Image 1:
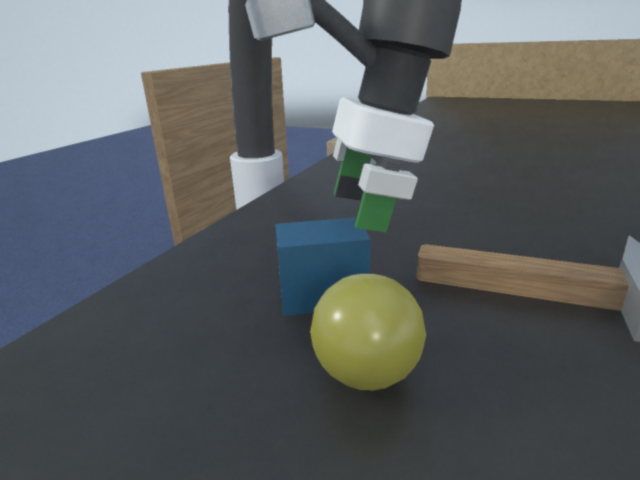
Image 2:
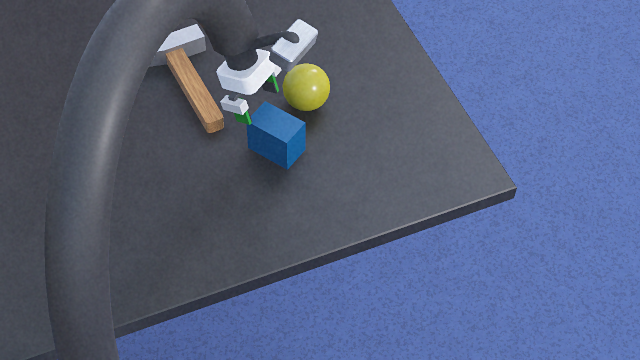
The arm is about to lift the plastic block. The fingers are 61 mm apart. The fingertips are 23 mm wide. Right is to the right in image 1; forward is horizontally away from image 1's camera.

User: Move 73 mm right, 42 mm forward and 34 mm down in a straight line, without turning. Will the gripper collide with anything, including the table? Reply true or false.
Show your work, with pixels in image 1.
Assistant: Path of the gripper's tip: [357, 211] to [433, 226]
Height above the table: 75 mm to 41 mm
Nothing is in the way.
Answer: false
